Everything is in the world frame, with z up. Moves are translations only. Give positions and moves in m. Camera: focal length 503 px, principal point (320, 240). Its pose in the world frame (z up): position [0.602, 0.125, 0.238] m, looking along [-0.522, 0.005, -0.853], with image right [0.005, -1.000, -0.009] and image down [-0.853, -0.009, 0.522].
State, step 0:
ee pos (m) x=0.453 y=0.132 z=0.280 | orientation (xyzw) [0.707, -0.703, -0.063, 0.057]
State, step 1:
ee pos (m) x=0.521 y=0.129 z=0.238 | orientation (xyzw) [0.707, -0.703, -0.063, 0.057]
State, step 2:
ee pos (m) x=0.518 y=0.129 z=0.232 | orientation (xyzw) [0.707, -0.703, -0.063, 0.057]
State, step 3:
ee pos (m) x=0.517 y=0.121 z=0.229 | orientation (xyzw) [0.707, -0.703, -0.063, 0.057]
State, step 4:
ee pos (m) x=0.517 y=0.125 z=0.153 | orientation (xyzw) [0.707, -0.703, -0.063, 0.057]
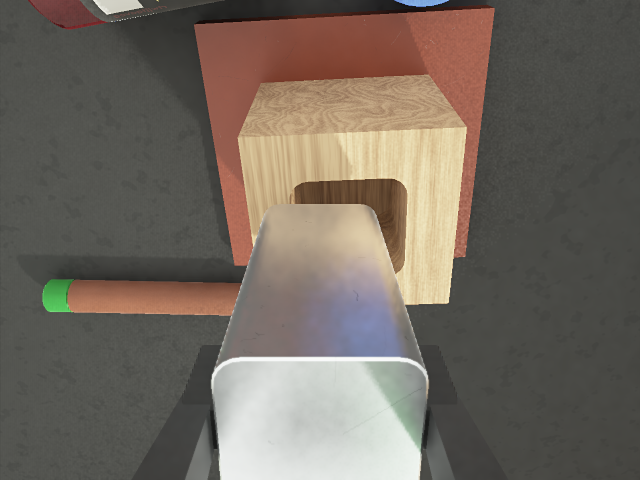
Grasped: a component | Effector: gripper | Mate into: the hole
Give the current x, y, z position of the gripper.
x=0.517 y=0.125 z=0.153
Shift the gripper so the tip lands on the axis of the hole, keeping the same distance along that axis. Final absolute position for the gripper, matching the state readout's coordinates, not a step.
x=0.520 y=0.115 z=0.153
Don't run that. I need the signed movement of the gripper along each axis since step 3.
x=0.000 y=0.004 z=-0.076
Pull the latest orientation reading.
[0.707, -0.703, -0.063, 0.057]
